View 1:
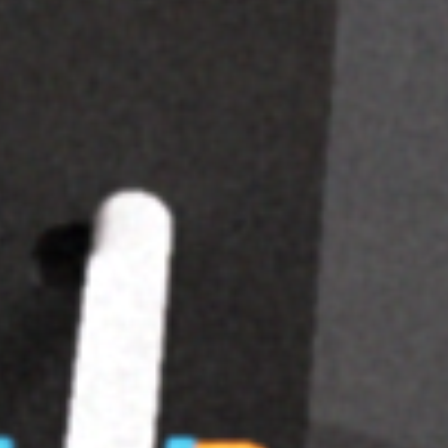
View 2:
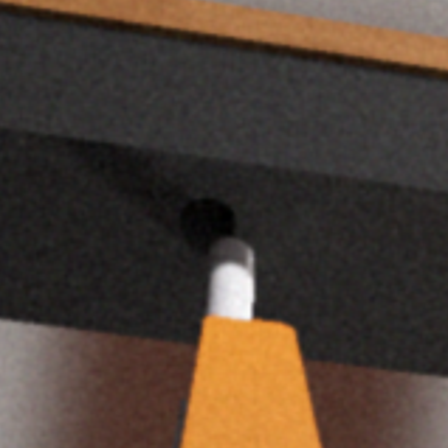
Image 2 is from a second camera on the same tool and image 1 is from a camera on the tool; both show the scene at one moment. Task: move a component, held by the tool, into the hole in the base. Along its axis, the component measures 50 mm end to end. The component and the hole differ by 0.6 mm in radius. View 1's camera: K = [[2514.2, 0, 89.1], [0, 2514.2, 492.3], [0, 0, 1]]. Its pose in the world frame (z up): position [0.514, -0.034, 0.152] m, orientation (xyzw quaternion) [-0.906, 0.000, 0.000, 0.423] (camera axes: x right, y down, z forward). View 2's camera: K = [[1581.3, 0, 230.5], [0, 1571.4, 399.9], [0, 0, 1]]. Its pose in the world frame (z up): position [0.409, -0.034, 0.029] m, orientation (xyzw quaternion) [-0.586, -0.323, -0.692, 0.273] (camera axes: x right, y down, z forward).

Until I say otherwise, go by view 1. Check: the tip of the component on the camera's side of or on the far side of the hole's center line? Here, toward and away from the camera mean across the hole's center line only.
camera's side

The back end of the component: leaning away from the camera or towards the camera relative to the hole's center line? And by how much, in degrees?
away, 2.3°

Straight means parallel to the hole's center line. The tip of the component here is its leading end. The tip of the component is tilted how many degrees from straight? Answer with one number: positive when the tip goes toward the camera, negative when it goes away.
+2.3°

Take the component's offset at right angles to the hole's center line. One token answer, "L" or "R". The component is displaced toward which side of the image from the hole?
R

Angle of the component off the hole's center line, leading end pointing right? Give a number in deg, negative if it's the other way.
4.2

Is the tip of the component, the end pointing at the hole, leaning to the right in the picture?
Yes
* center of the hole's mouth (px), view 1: (75, 260)
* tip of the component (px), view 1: (132, 224)
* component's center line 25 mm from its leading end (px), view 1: (110, 443)
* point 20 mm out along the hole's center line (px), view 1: (73, 424)
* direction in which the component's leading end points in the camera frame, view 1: [0.07, -0.67, 0.74]
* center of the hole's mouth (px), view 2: (206, 222)
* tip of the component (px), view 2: (230, 257)
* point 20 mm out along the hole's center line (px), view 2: (204, 323)
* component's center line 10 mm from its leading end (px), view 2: (227, 301)
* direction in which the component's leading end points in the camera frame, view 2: [0.03, -0.58, 0.81]
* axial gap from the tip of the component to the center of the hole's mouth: 0.4 mm
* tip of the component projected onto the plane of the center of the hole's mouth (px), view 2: (230, 256)
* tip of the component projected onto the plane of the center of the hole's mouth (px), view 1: (132, 221)
